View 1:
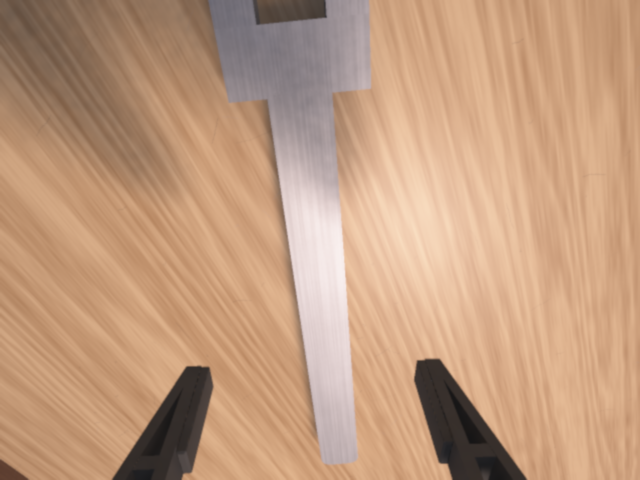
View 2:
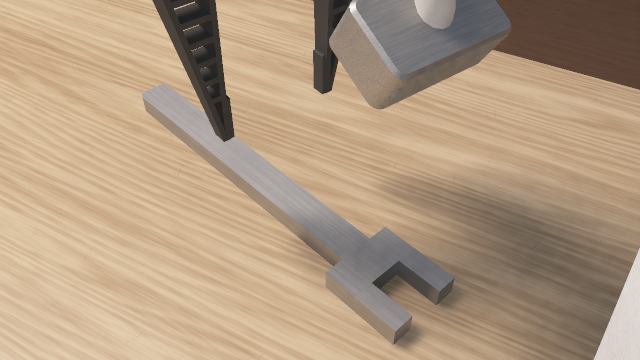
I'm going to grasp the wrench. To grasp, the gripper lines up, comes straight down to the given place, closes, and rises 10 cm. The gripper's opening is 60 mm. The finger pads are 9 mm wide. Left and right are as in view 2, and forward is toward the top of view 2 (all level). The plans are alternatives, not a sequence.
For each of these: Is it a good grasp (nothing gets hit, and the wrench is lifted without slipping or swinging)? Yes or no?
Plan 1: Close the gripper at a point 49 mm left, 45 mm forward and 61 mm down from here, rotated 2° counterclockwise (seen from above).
No
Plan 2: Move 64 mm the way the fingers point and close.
Yes
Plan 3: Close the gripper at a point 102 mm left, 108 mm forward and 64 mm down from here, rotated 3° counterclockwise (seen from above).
No
